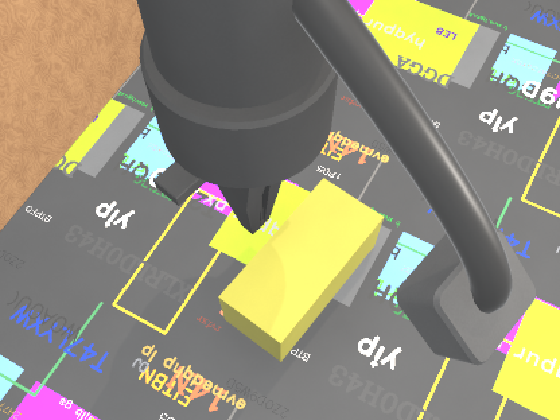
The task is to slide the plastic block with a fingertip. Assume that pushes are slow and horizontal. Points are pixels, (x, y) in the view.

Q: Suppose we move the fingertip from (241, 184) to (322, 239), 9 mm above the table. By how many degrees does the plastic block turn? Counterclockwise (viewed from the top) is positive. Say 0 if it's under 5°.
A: -23
